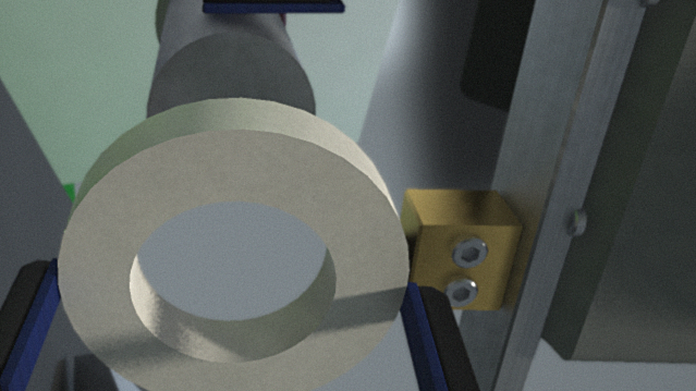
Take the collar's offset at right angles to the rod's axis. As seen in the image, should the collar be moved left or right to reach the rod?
Right
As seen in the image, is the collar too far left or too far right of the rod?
Too far left
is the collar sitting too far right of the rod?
no
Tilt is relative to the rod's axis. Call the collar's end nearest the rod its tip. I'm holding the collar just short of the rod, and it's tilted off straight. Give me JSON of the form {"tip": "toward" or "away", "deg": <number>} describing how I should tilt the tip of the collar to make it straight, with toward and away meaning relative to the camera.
{"tip": "away", "deg": 5}
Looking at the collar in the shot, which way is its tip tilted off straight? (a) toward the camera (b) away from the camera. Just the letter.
a
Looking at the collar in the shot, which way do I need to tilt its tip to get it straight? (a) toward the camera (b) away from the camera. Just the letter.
b
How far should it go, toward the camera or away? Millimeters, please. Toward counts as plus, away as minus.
+11.1 mm
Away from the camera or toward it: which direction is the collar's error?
Away from the camera.
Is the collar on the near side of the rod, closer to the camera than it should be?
No
